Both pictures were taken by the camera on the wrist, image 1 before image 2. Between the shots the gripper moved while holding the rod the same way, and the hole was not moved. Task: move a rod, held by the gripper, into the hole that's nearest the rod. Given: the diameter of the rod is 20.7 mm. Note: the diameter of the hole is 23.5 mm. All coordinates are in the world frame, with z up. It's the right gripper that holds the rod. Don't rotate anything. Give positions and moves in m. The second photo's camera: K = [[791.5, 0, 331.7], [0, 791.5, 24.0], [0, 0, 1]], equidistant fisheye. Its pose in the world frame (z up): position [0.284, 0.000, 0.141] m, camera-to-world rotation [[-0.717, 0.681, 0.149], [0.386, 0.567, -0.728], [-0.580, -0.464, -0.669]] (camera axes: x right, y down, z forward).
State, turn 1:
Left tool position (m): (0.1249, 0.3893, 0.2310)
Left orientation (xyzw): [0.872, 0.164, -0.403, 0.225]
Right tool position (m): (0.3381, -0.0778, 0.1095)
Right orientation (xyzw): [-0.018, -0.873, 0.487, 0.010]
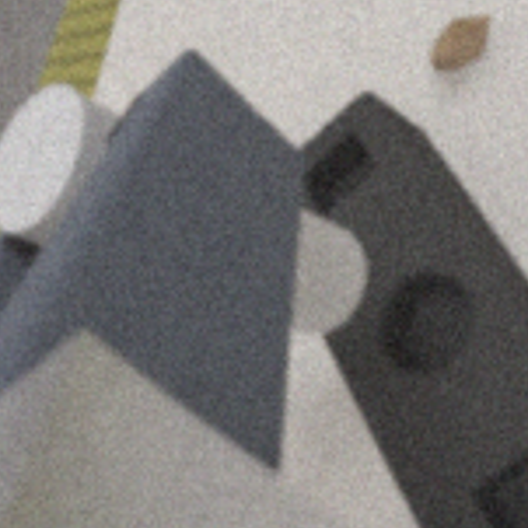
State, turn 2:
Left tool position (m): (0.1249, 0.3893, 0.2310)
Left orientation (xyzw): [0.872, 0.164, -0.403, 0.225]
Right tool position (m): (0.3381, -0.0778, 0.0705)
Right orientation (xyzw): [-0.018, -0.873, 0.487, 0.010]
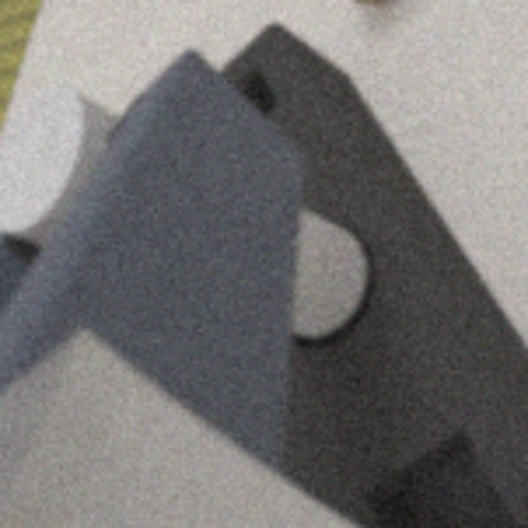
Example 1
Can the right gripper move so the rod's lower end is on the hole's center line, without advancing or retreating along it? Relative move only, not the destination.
(0.0009, 0.0000, 0.0000)
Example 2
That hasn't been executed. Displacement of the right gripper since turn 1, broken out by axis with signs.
(0.0000, 0.0000, -0.0390)
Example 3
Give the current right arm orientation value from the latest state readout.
[-0.018, -0.873, 0.487, 0.010]
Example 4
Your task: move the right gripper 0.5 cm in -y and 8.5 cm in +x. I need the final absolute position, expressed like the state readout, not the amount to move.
(0.4231, -0.0828, 0.0705)
